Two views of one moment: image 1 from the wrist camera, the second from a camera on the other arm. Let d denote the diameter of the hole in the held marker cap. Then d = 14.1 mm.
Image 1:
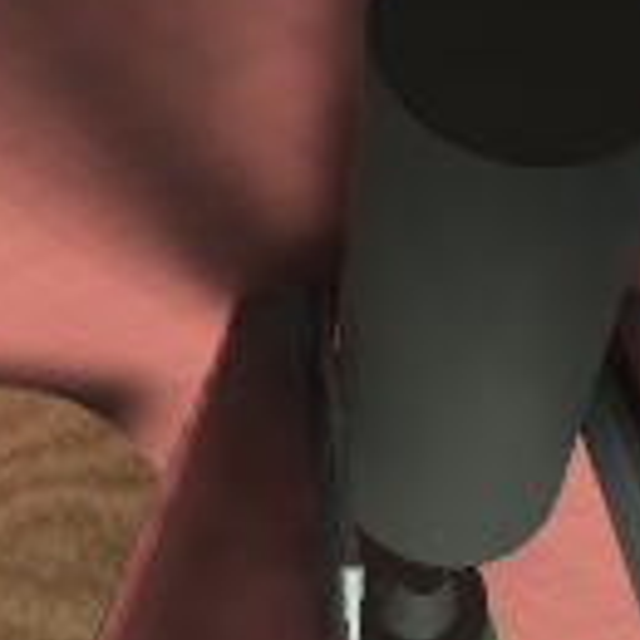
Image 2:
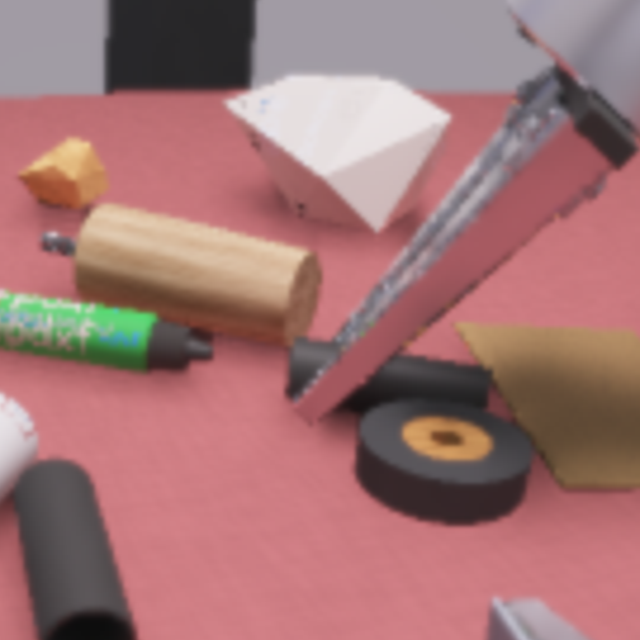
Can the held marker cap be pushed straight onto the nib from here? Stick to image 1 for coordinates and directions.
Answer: Yes. It's lined up and straight, so push it straight on.
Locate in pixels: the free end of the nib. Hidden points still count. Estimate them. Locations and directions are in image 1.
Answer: (421, 570)
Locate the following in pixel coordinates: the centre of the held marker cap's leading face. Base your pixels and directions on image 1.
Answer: (445, 452)
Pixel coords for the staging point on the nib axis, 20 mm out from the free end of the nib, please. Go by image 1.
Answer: (442, 459)
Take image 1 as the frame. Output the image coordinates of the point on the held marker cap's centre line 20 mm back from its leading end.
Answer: (473, 311)
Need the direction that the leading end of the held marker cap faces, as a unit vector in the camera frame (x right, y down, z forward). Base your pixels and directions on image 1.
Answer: [-0.01, 0.66, 0.75]
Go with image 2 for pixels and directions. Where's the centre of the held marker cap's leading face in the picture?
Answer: (291, 368)
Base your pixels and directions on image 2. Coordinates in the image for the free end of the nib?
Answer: (212, 354)
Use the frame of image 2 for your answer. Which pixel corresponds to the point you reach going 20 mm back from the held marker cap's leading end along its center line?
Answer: (370, 381)
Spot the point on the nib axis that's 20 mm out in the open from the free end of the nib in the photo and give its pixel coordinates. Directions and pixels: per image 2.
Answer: (289, 366)
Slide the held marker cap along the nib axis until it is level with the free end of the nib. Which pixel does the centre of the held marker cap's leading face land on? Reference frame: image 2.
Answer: (211, 355)
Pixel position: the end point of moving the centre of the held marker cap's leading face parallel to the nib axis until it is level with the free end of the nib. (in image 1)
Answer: (423, 567)
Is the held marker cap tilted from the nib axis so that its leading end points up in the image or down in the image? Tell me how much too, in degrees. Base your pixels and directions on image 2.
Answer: 0 degrees
